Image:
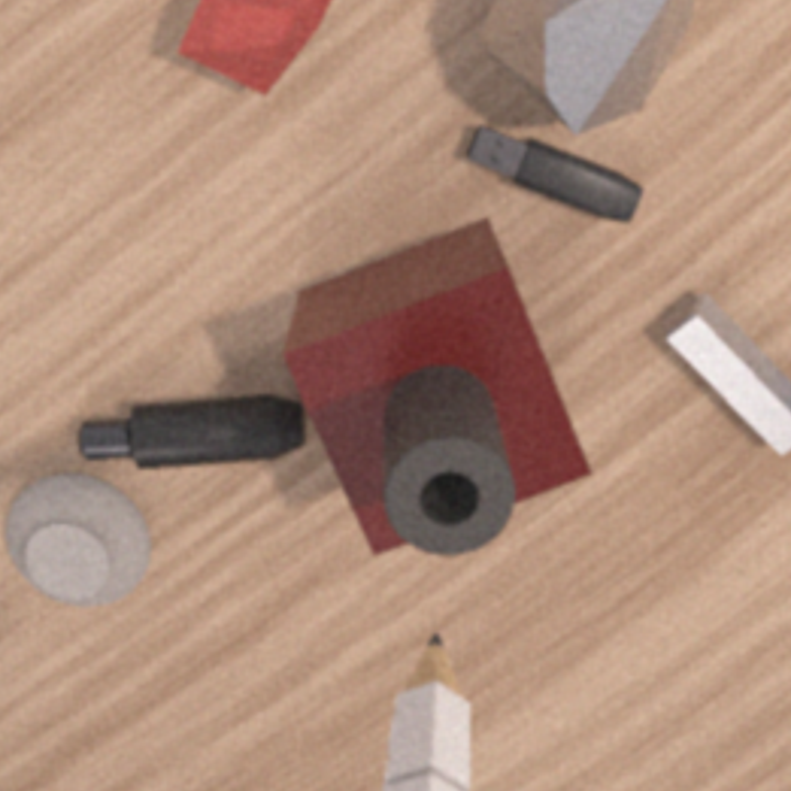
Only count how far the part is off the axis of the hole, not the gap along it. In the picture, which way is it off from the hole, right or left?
left

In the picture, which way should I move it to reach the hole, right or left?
right

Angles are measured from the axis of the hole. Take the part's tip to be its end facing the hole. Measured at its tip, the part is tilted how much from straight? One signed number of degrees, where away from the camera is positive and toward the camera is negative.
+2°

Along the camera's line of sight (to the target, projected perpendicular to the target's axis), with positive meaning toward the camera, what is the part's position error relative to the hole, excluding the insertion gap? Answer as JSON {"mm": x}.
{"mm": 3.9}

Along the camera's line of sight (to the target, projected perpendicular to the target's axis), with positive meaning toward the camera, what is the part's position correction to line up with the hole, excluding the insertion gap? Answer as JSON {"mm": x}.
{"mm": -3.9}

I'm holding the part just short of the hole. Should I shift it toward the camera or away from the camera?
I should shift it away from the camera.

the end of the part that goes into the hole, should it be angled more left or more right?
left

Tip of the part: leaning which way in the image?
Right
